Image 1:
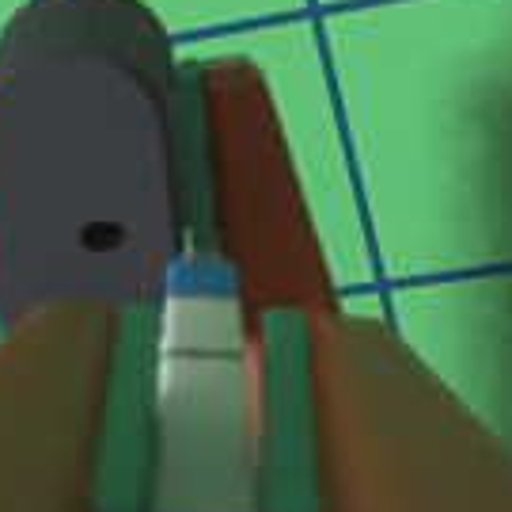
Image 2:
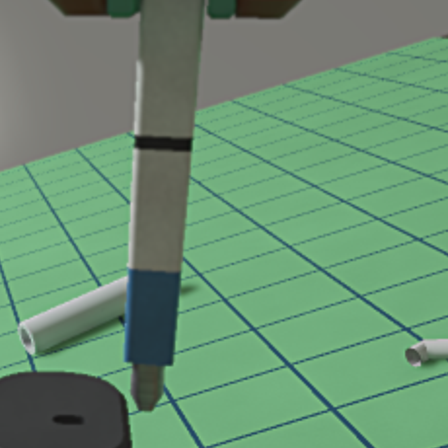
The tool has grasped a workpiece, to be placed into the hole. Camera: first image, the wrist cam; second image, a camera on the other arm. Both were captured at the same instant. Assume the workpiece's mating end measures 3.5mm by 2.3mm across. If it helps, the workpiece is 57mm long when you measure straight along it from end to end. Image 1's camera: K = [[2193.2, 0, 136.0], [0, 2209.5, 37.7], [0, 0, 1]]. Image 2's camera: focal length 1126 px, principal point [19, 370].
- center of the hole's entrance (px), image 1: [102, 236]
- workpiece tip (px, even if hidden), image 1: [201, 257]
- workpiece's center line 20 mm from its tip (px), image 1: [202, 335]
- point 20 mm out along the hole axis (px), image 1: [92, 316]
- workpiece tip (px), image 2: [145, 409]
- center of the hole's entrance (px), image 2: [69, 419]
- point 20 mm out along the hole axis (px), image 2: [77, 241]
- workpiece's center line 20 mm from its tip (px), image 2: [157, 225]
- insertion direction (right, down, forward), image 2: [-0.03, 0.94, 0.35]
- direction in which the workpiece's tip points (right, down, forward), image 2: [-0.03, 0.94, 0.34]
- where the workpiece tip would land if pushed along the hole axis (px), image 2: [143, 429]
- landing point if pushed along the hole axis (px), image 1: [201, 248]

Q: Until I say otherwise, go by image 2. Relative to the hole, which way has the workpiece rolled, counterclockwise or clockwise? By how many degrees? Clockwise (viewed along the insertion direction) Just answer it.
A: 8.4 degrees clockwise

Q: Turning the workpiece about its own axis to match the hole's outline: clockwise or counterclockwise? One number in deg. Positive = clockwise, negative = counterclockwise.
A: -8.4

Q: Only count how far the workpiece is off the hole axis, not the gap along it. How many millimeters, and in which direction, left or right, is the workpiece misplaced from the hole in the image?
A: 8 mm, right

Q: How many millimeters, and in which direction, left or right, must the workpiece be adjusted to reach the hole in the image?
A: 8 mm, left

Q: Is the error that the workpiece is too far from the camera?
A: No

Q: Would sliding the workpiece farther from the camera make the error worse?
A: No

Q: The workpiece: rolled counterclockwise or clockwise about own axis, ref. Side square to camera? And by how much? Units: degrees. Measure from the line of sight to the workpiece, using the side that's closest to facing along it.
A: Unclear from this view: probably between 26.0 degrees clockwise and 1.0 degrees counterclockwise. A closer look or another angle would help.

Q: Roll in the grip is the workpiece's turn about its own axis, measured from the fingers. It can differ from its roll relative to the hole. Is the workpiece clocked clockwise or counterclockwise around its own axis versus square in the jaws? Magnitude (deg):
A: 0.0 degrees

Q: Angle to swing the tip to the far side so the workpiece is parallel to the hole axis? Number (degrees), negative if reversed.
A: 1.1

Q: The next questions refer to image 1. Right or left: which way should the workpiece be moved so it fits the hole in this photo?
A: left
